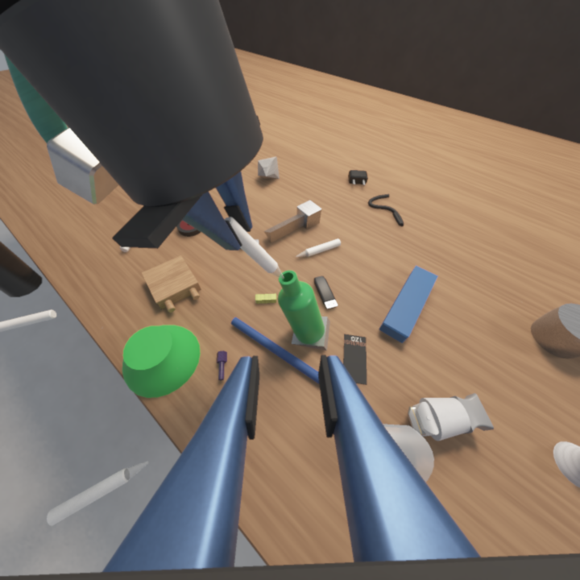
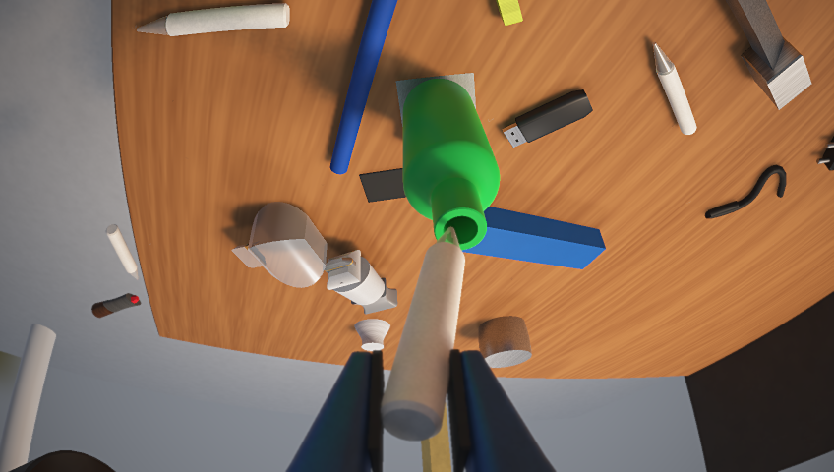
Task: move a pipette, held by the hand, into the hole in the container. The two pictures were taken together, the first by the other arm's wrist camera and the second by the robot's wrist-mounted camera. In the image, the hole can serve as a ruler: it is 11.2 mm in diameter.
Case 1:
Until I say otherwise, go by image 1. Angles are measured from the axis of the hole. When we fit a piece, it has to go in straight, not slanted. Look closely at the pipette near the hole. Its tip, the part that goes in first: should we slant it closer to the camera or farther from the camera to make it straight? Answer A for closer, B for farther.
A
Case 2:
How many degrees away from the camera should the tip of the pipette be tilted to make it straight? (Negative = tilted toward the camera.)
-3°
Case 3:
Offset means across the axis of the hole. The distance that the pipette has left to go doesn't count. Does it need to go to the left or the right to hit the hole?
right
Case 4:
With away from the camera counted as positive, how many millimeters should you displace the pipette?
1.4 mm
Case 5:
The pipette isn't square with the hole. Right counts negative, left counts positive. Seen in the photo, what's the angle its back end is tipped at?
15°
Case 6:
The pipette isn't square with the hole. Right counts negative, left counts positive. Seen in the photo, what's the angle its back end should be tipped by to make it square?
-15°
